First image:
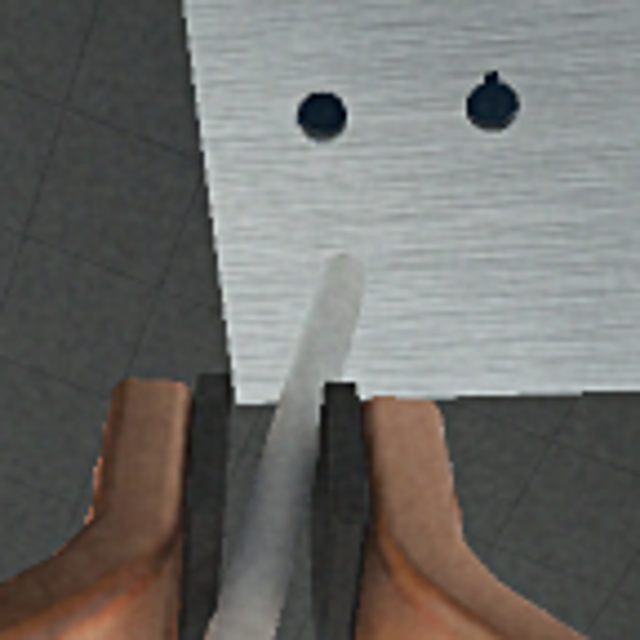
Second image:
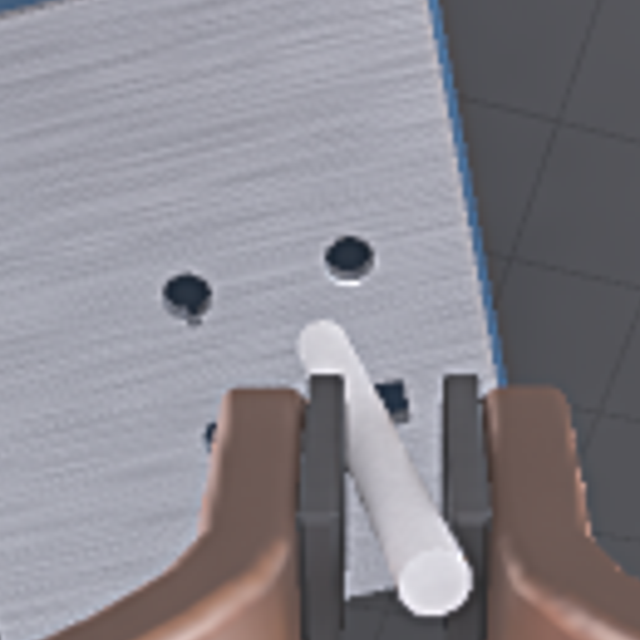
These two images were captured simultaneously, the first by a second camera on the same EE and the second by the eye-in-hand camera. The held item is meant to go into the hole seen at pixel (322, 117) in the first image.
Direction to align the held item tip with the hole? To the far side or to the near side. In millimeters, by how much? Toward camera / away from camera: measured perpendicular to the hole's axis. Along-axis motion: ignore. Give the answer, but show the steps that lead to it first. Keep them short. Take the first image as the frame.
The first image: tip at [344, 274], hole at [322, 117]
The second image: tip at [322, 345], hole at [349, 260]
Let g be the gap along the axis, d the offset away from the first image's camera, and s the offset to the right in the first image
s ≈ 4.7 mm
In the first image it looks 12.1 mm out along the axis: 0.33 g + 0.94 d - 0.05 s = 12.1
In the second image it looks 6.3 mm out along the axis: 0.44 g - 0.87 d - 0.22 s = 6.3
Solving: g = 25.2 mm, d = 4.3 mm
Final answer: near side, 4.3 mm
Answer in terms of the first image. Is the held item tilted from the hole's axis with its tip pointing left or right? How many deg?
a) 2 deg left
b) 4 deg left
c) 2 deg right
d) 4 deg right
d
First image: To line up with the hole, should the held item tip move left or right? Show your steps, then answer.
Tip at [344, 274], hole at [322, 117]
Gap along the axis ≈ 25.3 mm
Pushed straight in, it lands at [361, 166]
Its miss has a component of 48.4 px right
Scale that way ≈ 10.21 px/mm
Offset = 48.4 / 10.21 = 4.7 mm
Final answer: left
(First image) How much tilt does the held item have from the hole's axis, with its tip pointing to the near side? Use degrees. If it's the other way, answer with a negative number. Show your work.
If it were straight, the held item would be seen about 25° from end-on
It's seen about 36° from end-on
Its tail end leans 36 - 25 = 11° to the far side, so its tip points to the near side
Final answer: 11
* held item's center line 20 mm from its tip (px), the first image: [299, 428]
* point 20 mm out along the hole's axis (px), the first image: [303, 194]
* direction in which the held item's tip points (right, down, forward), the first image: [0.20, -0.63, 0.75]
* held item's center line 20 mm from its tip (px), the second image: [363, 432]
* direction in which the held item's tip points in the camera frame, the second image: [-0.19, -0.34, 0.92]
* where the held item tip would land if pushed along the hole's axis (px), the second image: [304, 220]
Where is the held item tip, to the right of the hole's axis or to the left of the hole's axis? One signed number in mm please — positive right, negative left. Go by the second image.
-3.7
